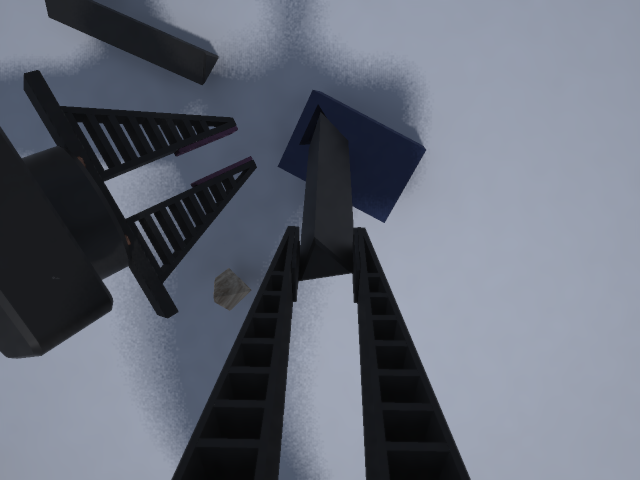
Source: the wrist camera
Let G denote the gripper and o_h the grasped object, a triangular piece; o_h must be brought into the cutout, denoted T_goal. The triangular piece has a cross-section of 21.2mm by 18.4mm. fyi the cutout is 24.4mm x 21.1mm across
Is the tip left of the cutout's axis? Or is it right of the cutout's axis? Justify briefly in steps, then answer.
Tip at (326, 133), cutout at (319, 130)
Gap along the axis ≈ 10.8 mm
Pushed straight in, it lands at (328, 132)
Its miss has a component of 9.3 px right
Scale that way ≈ 1.82 px/mm
Offset = 9.3 / 1.82 = 5.1 mm
Final answer: right
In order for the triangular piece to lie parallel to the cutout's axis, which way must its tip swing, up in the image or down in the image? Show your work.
Tip at (326, 133)
50 mm back along its center line: (324, 184)
If it were straight, that would be at (307, 139)
The difference has a component of 45.2 px down in the image
At about 2.4 px/mm, that's 45.2 / 2.4 = 18.8 mm
Its back end leans asin(18.8 / 50) = 22° that way, so its tip points up in the image
Final answer: down
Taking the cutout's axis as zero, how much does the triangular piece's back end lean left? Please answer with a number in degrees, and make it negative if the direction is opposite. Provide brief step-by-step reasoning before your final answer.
Tip at (326, 133)
50 mm back along its center line: (324, 184)
If it were straight, that would be at (307, 139)
The difference has a component of 14.8 px right
At about 2.34 px/mm, that's 14.8 / 2.34 = 6.3 mm
Its back end leans asin(6.3 / 50) = 7° that way, so its tip points left
Final answer: -7
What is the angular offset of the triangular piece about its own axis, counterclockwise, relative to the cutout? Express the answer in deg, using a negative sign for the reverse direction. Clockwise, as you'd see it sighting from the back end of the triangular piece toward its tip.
+7
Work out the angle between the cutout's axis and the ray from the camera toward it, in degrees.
10
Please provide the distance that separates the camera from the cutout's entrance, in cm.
24.6 cm
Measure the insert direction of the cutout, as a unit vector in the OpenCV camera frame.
[0.15, -0.29, 0.95]
